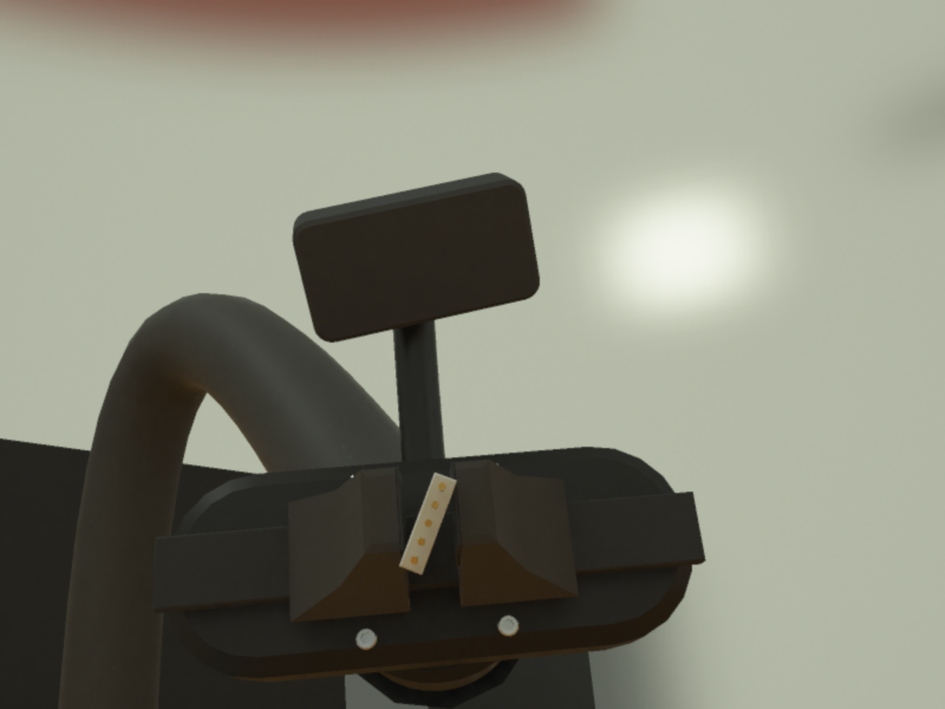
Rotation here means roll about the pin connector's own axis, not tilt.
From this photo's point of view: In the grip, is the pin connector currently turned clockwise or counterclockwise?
clockwise
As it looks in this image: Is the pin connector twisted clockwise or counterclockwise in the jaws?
clockwise
